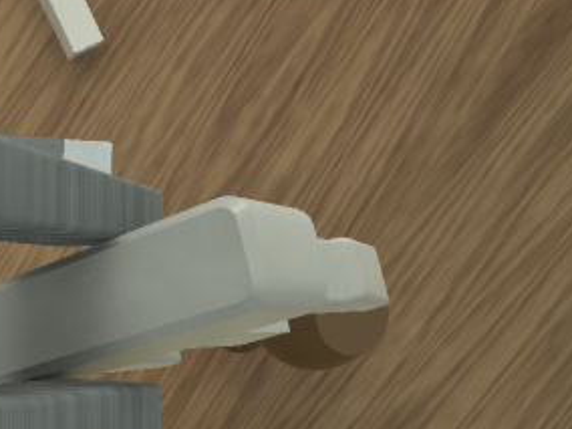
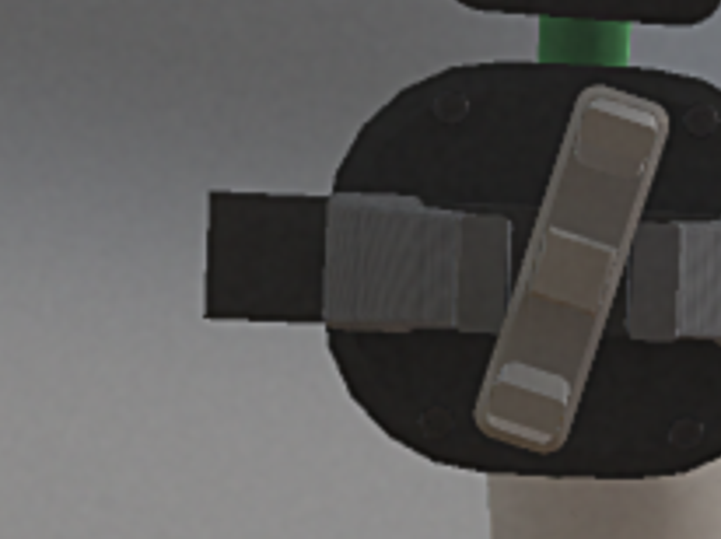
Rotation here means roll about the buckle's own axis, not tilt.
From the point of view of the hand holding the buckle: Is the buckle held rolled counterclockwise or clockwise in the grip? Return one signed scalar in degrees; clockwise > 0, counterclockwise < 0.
-16

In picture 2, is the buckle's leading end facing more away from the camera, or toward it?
Toward

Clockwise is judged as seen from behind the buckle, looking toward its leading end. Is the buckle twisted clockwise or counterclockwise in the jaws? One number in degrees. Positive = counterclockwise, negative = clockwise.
16

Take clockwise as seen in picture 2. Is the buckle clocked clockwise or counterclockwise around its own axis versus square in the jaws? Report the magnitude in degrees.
Clockwise, 16°
